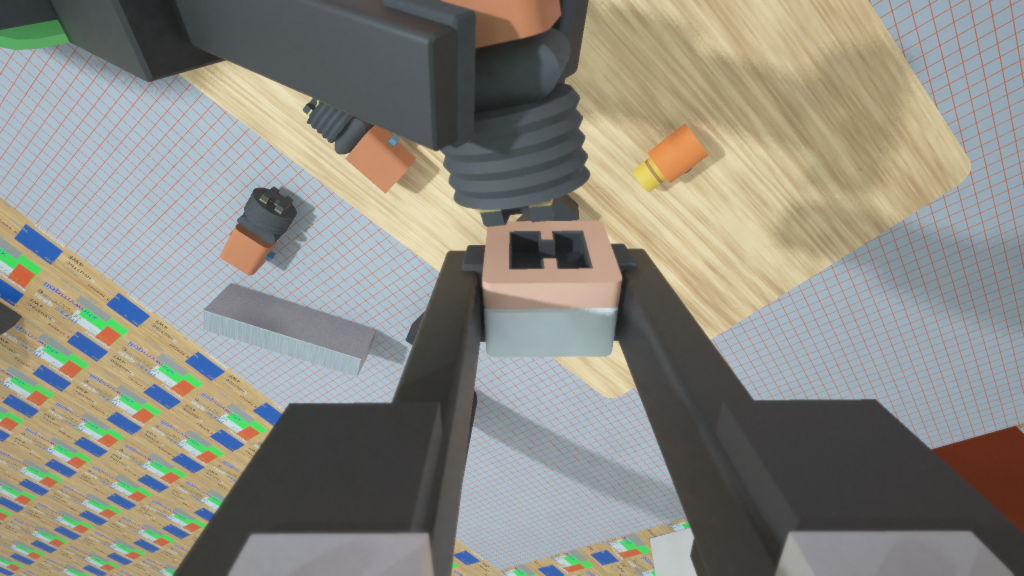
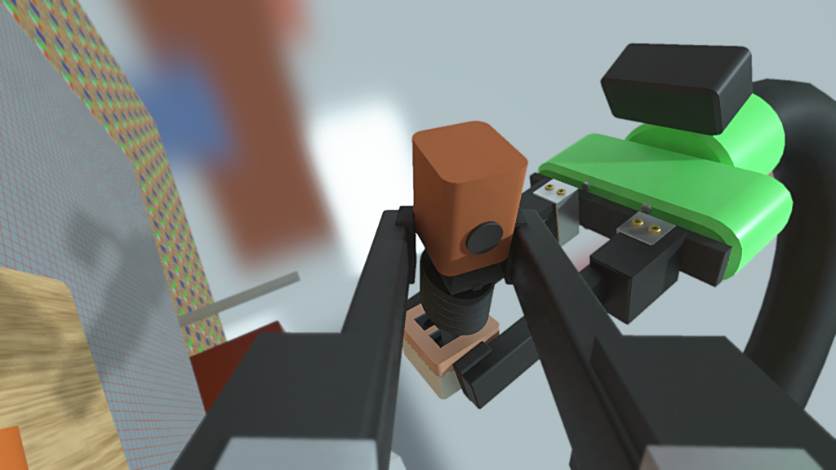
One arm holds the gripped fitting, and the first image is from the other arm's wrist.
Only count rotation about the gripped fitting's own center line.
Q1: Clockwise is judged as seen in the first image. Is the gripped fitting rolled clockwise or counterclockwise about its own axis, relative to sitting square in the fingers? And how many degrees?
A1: counterclockwise, 22.6 degrees
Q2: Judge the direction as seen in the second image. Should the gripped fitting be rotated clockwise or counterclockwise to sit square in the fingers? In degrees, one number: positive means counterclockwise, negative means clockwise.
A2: -22.6
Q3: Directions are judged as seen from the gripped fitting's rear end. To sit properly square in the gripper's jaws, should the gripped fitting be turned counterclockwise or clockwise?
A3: clockwise
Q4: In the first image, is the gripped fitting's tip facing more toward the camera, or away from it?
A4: away
